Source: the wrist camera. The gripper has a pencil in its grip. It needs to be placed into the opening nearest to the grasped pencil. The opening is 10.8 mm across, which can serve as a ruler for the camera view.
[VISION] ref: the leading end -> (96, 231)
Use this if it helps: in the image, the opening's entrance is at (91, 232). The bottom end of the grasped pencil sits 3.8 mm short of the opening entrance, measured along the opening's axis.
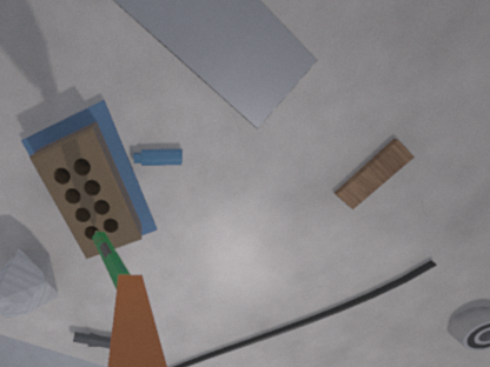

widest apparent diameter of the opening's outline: 16 px
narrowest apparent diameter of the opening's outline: 14 px
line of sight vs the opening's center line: 27.0 degrees
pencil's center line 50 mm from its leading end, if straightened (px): (85, 271)

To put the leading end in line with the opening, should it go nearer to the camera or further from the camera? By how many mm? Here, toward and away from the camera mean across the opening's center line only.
further, 4.1 mm

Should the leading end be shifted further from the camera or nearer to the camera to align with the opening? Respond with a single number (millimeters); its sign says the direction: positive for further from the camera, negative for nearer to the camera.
4.1

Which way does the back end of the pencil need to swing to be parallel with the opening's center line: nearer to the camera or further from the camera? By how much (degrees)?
further, 11.8 degrees

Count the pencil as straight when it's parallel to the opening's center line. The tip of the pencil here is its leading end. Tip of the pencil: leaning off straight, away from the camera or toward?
Away

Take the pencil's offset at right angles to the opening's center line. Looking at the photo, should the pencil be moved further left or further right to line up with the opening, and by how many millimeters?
Further left, 2.4 mm

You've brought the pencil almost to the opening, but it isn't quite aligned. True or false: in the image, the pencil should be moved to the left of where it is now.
True

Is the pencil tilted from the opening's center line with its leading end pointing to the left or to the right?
left

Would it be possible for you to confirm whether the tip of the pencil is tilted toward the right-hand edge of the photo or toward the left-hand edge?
It is tilted toward the left-hand edge.
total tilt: 17.5 degrees
